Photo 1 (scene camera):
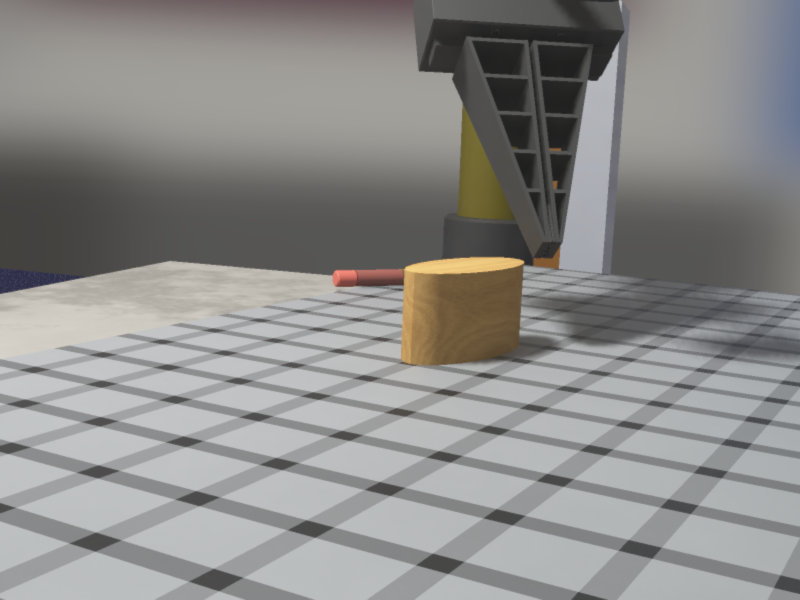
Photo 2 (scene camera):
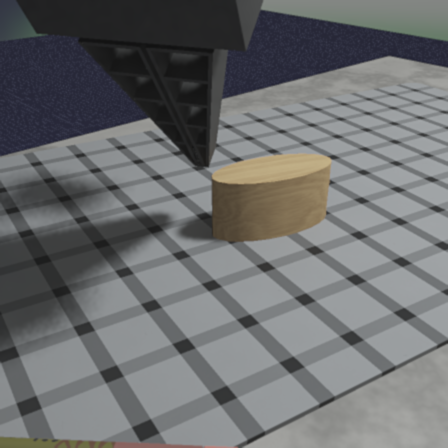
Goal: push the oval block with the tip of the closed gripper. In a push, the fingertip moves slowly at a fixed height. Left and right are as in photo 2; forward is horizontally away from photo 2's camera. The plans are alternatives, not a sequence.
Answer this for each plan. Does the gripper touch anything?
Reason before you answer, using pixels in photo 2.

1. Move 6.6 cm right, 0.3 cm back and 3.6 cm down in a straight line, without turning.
Path of the gripper's tip: [205, 155] to [307, 210]
Height above the table: 4.6 cm to 1.0 cm
After 0.6 cm, a finger hits the oval block at [216, 171].
Answer: Yes.

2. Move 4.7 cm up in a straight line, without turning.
Path of the gripper's tip: [205, 155] to [204, 79]
Height above the table: 4.6 cm to 9.3 cm
Nothing is in the way.
Answer: No.

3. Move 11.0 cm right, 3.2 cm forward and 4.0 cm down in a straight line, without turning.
Path of the gripper's tip: [205, 155] to [363, 193]
Height above the table: 4.6 cm to 0.5 cm
After 0.7 cm, a finger hits the oval block at [219, 169].
Answer: Yes.
